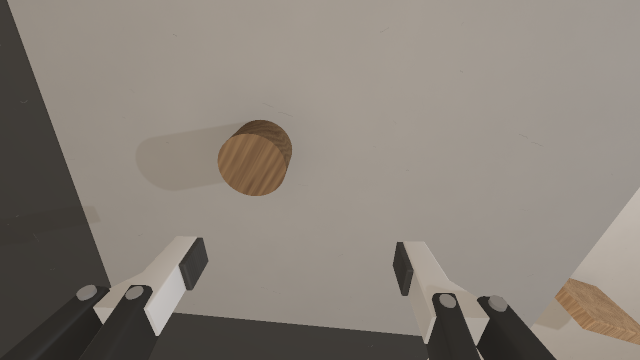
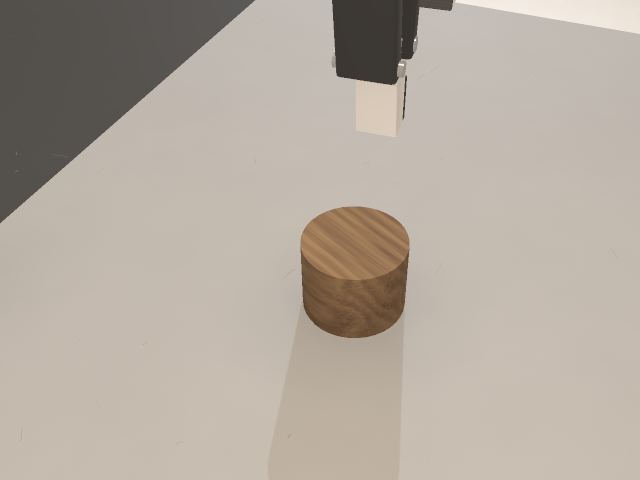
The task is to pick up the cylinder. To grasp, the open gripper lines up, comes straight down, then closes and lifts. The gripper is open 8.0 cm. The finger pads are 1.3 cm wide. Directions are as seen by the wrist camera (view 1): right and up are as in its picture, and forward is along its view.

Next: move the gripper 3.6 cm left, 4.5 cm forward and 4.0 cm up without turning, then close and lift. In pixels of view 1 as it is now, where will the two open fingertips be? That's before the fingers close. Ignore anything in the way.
(179, 163) and (312, 165)

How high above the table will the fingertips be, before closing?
3.8 cm

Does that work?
No.
